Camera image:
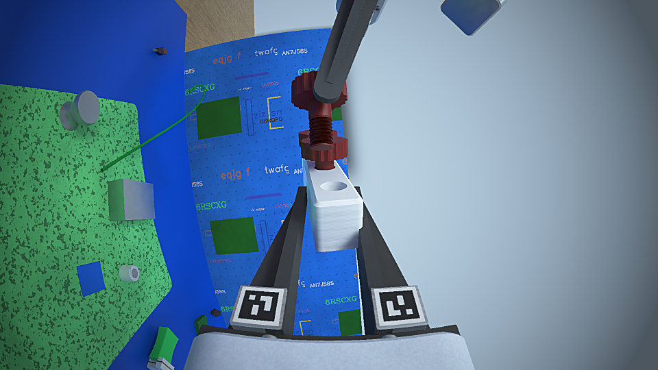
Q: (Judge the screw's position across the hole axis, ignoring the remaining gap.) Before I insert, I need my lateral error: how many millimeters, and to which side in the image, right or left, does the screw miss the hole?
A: 5.5 mm, left
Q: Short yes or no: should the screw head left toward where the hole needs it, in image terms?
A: No
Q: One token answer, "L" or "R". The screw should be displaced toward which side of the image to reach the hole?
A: R
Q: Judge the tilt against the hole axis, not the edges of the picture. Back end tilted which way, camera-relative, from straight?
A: Away from the camera.
